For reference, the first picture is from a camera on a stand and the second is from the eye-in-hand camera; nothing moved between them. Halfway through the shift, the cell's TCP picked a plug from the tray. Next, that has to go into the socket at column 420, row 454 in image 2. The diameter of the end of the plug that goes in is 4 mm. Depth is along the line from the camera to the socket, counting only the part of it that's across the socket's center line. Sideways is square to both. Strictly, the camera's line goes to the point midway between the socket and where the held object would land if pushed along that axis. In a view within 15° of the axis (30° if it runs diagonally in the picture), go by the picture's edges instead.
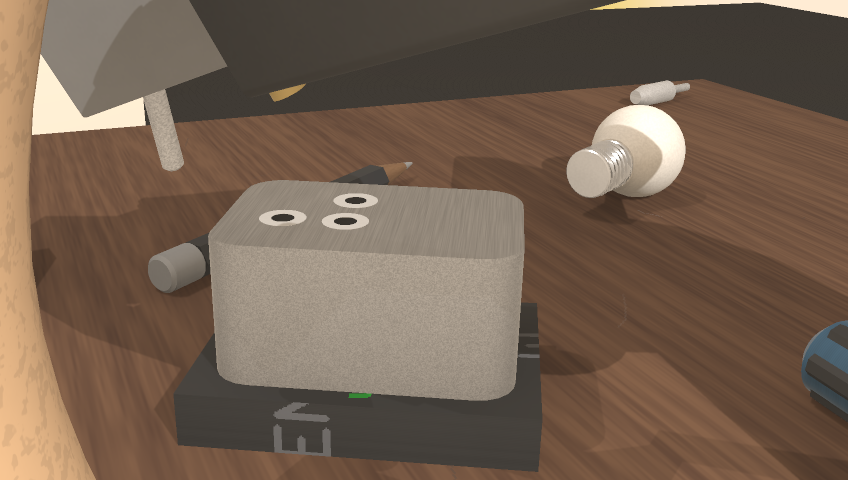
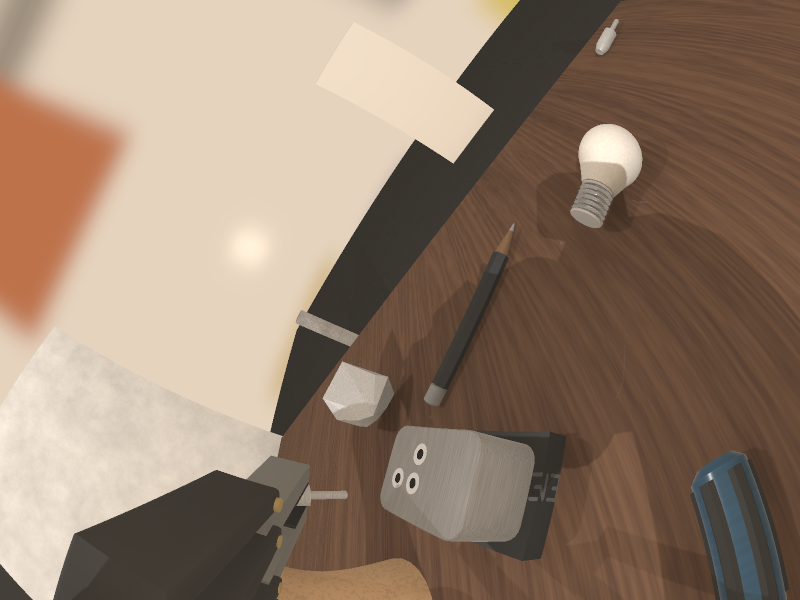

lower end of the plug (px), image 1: (173, 167)
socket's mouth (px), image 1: (355, 200)
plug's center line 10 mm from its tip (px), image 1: (161, 119)
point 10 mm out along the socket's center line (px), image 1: (355, 155)
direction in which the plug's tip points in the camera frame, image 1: [0.07, 0.80, 0.59]
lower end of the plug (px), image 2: (347, 494)
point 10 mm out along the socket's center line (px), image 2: (399, 449)
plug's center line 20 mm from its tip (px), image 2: (304, 495)
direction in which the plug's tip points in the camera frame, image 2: [0.91, 0.15, 0.39]
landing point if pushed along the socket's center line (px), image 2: (374, 500)
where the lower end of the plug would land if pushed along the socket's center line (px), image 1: (179, 240)
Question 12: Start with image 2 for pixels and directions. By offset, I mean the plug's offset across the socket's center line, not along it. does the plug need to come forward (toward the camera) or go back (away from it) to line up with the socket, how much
forward, 31.5 mm
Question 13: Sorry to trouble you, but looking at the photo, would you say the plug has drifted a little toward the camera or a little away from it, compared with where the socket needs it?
away
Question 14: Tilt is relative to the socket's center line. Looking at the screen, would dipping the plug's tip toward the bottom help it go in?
Yes
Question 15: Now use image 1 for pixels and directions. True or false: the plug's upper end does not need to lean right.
false
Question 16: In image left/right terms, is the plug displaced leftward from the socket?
Yes
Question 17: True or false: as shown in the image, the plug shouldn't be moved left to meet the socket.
True
